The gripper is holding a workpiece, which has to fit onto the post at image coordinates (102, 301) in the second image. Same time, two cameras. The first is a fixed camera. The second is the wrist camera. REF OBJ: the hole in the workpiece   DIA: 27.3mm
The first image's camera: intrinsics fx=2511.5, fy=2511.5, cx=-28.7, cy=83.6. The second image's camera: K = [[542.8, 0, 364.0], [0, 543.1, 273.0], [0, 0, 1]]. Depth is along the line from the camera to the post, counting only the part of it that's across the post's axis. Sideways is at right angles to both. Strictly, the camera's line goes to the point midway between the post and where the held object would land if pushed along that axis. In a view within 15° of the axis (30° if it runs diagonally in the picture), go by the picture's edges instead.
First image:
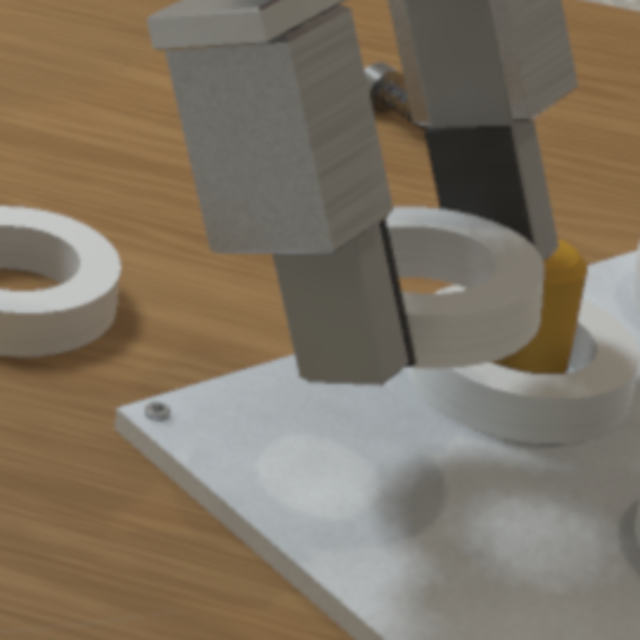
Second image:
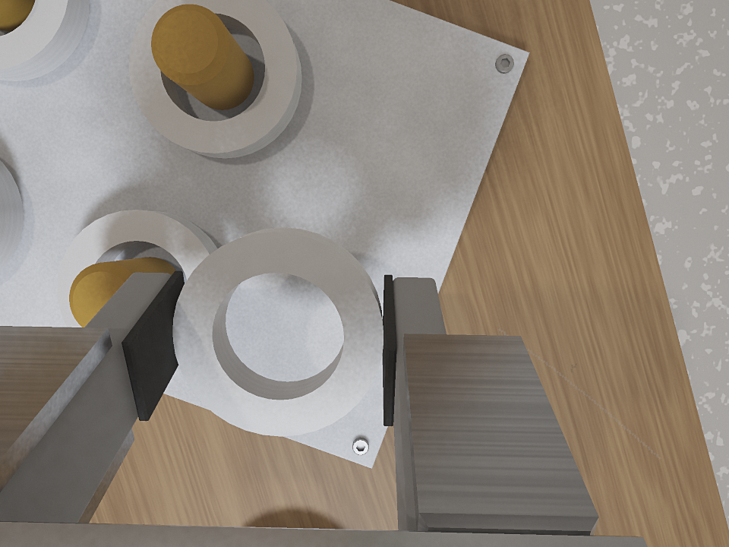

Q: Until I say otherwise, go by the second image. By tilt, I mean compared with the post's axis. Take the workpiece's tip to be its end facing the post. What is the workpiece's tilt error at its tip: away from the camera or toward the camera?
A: The tip is off by 2.3° toward the camera.

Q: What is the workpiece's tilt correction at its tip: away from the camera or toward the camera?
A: The tip needs 2.3° away from the camera.

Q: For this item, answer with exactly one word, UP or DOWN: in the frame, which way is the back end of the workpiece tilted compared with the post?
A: DOWN

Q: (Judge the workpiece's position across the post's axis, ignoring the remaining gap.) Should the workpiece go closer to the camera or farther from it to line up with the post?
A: Farther

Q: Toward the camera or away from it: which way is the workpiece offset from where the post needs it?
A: Toward

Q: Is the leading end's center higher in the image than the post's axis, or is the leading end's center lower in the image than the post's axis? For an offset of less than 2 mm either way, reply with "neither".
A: lower
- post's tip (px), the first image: (543, 251)
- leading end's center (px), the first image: (416, 310)
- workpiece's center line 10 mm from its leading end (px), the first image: (419, 261)
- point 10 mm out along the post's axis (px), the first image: (551, 205)
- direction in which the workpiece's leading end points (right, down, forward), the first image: [0.01, 0.92, 0.38]
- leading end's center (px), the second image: (285, 324)
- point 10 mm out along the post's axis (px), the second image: (79, 307)
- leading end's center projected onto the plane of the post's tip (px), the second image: (288, 321)
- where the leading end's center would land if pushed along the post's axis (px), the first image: (413, 327)
